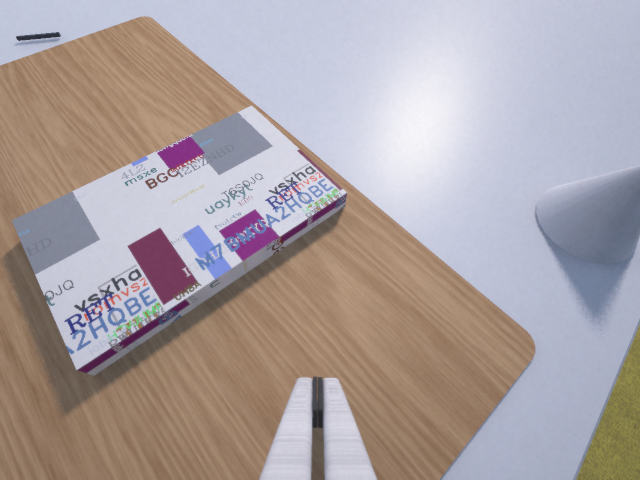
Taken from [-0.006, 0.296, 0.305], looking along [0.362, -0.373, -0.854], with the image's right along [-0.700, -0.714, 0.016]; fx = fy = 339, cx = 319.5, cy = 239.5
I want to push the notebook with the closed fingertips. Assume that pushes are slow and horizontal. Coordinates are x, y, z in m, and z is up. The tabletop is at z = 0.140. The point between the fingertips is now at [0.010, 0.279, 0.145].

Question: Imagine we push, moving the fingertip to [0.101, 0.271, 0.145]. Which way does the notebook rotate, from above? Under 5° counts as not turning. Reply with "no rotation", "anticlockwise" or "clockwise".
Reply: no rotation

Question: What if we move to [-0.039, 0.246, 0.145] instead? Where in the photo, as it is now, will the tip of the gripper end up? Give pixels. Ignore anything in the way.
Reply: [454, 414]

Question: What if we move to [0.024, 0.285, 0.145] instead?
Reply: [286, 369]
